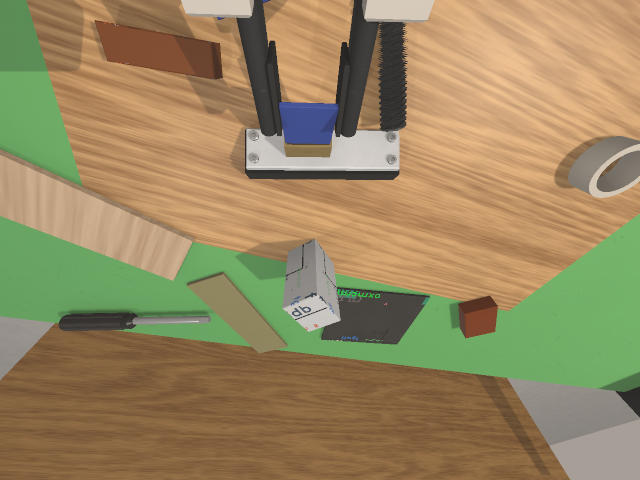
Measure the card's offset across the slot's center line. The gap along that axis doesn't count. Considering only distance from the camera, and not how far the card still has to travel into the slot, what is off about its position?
It is too close to the camera
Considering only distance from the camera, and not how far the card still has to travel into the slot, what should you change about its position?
Move it farther from the camera
